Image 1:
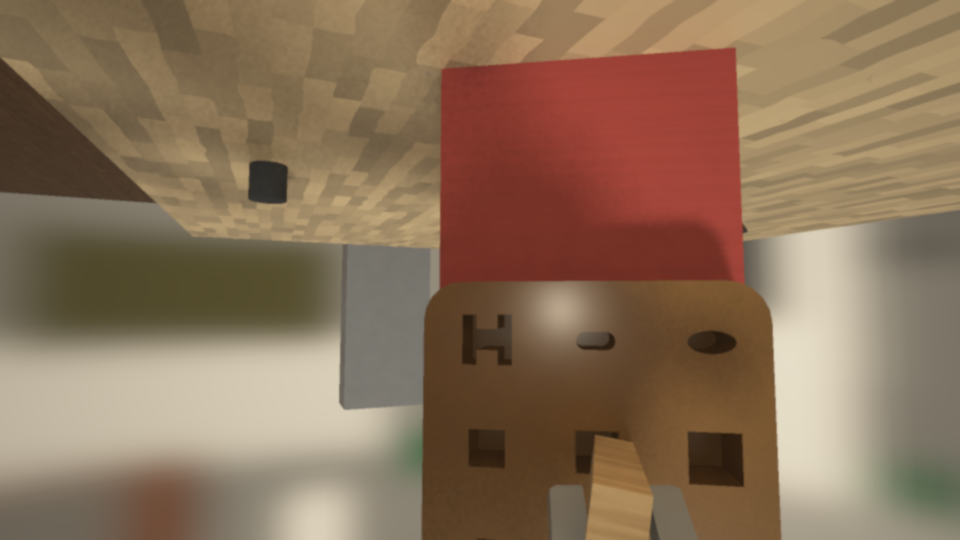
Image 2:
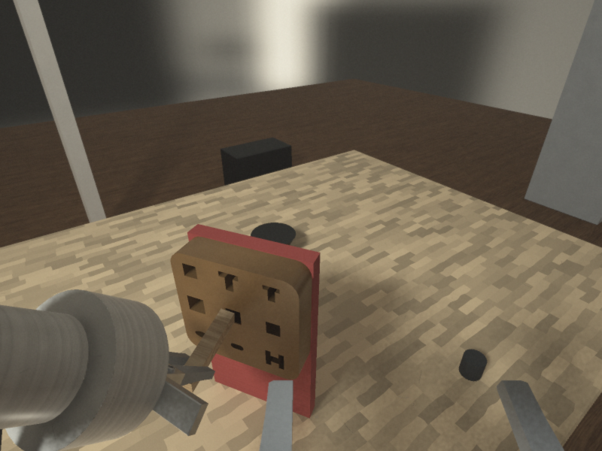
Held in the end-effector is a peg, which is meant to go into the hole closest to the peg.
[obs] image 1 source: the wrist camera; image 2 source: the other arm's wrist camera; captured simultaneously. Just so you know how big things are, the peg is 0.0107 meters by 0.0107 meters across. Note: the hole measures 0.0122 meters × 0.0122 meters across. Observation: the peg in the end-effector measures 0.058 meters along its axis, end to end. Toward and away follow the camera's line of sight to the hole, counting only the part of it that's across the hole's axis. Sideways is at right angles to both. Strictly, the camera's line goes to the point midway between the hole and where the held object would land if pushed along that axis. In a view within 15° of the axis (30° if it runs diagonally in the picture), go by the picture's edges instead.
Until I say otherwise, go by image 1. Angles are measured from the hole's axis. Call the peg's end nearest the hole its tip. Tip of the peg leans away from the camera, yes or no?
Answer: Yes
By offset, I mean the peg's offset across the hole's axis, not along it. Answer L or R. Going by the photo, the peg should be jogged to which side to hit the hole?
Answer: L
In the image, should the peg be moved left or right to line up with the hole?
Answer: Left
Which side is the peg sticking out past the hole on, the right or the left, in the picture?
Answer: right
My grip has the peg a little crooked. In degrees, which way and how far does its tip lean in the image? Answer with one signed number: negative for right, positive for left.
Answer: -3°
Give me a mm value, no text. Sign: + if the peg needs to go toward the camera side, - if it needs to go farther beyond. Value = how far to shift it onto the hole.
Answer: 1.7
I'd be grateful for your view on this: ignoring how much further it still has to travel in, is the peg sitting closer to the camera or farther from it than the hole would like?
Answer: farther
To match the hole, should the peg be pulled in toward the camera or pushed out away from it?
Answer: Pulled in
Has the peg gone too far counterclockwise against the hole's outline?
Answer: No
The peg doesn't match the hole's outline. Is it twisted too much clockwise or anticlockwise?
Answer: clockwise
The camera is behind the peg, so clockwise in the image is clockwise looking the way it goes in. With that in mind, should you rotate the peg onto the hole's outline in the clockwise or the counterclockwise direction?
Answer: Rotate it in the counterclockwise direction.
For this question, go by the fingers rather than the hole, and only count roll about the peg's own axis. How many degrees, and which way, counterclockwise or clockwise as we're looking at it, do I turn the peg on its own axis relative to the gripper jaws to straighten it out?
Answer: 9 degrees counterclockwise
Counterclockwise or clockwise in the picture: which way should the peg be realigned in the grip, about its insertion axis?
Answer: counterclockwise
